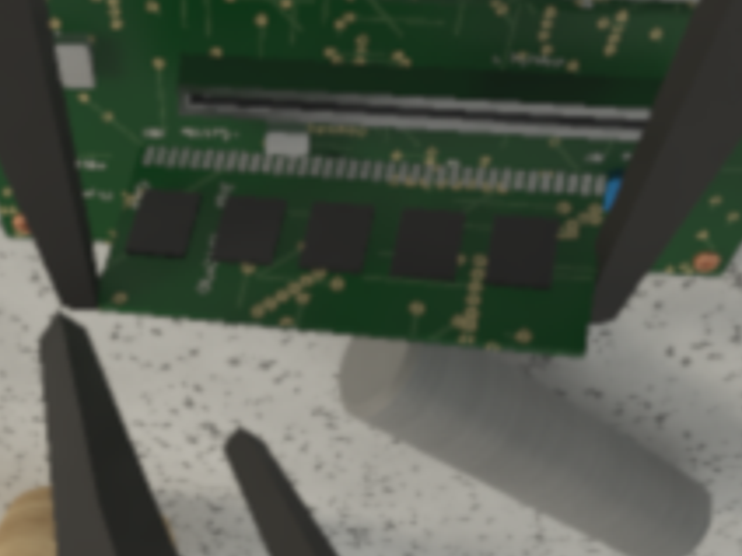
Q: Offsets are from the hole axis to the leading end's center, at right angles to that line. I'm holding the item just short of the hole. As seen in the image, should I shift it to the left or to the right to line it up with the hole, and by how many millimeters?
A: To the right, 9 mm
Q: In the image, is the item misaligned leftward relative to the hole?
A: Yes
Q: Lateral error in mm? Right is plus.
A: -9 mm
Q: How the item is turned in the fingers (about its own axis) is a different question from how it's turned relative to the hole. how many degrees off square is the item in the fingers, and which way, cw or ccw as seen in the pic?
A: 8° ccw
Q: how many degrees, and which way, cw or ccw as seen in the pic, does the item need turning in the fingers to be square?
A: 8° cw
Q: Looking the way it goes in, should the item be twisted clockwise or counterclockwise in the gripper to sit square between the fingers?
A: It should be twisted clockwise in the gripper.
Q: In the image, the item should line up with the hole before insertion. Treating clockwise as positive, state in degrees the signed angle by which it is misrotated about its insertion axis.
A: -7°
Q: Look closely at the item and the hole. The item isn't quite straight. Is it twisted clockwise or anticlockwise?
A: anticlockwise
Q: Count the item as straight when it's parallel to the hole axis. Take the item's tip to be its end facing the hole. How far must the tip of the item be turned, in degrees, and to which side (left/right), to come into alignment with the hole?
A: 8 degrees, left
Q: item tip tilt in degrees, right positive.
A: 8
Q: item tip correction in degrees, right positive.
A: -8
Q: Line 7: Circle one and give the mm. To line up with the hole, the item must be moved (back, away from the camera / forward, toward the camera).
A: Forward, toward the camera, 2 mm
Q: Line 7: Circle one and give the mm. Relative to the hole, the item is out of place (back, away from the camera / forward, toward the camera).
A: Back, away from the camera, 2 mm
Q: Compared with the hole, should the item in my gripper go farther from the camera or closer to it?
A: It should go closer to the camera.
